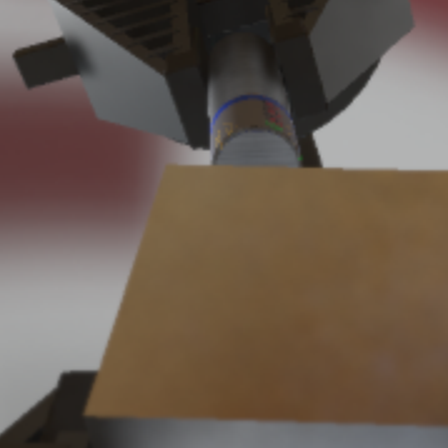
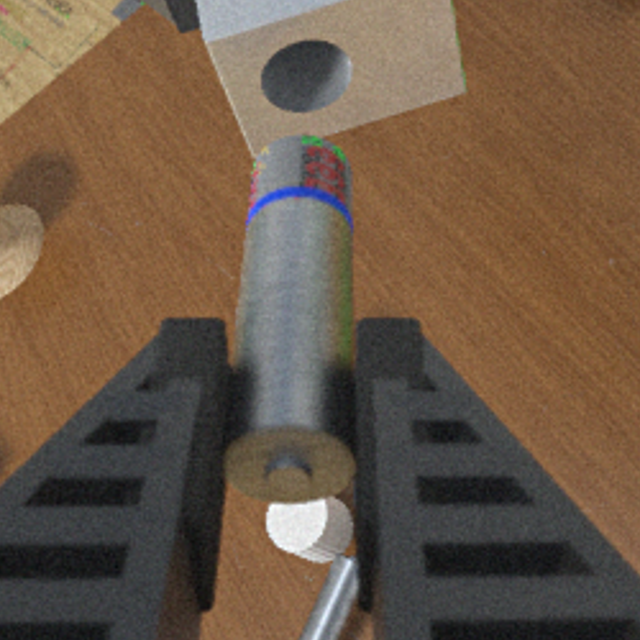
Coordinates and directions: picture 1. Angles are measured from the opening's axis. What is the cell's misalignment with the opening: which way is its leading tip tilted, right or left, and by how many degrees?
Right, 8 degrees
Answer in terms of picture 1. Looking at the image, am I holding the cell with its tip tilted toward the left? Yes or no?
No
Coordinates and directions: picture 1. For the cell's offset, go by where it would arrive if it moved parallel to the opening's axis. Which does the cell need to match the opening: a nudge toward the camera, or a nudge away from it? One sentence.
It needs a nudge toward the camera.
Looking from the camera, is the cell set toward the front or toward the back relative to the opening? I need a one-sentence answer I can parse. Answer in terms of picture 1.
It is set toward the back.
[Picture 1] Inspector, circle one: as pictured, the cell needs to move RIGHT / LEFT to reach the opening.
Right
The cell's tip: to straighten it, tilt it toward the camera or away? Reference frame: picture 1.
Away, by 11°.
